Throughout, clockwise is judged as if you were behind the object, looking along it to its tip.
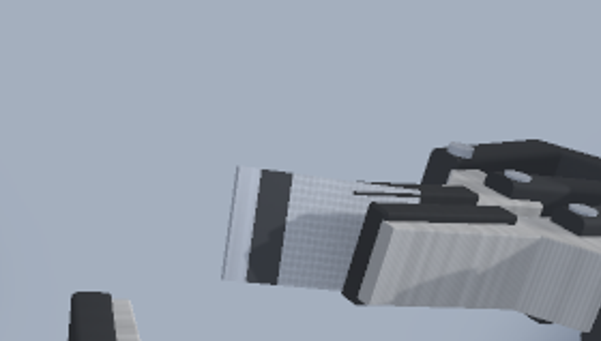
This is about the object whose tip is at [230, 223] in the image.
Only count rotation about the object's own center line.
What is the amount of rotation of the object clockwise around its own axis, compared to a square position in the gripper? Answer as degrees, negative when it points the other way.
19

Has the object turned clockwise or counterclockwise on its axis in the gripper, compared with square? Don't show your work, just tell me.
clockwise
